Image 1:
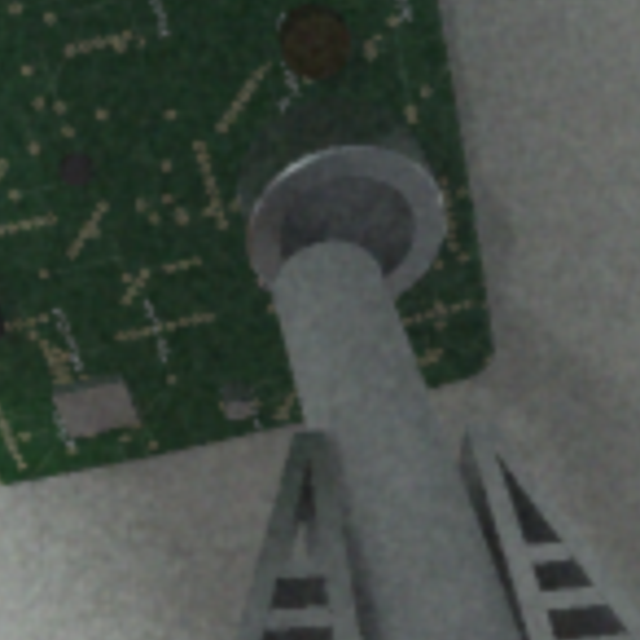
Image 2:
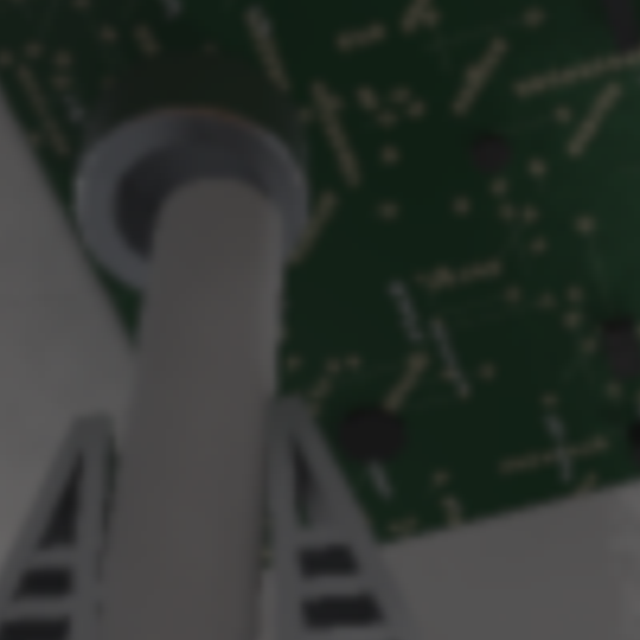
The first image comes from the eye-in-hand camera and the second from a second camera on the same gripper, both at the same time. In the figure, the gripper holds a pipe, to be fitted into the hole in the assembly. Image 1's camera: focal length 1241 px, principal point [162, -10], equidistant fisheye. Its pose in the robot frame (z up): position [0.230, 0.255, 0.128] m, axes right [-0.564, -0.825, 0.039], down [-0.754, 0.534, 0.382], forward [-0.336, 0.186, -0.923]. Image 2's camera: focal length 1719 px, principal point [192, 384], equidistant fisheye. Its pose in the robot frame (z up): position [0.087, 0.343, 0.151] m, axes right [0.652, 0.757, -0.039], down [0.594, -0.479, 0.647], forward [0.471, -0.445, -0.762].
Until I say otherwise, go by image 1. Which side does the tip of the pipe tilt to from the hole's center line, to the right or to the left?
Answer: left
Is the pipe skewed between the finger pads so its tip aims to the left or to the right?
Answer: left
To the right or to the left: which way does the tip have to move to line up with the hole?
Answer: right
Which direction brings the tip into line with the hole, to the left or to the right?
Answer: right
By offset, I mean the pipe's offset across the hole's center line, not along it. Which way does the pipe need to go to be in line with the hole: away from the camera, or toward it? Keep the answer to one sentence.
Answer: It needs to go toward the camera.
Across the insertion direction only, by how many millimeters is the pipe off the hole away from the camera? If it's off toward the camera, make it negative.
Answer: +1.0 mm
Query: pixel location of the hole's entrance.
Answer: [348, 235]
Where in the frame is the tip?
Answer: [327, 287]
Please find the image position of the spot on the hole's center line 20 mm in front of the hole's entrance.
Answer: [382, 349]
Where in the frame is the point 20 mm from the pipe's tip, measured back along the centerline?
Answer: [368, 411]
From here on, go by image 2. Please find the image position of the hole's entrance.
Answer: [190, 210]
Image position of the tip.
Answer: [219, 231]
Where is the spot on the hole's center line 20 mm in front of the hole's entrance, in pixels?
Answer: [181, 341]
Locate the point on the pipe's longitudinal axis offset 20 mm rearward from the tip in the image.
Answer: [204, 371]
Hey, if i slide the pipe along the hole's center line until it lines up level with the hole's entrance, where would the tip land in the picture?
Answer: [221, 190]
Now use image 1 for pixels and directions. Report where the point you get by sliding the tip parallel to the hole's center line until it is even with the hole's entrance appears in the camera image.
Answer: [318, 251]
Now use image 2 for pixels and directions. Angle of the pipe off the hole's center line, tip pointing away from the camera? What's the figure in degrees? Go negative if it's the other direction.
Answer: 0
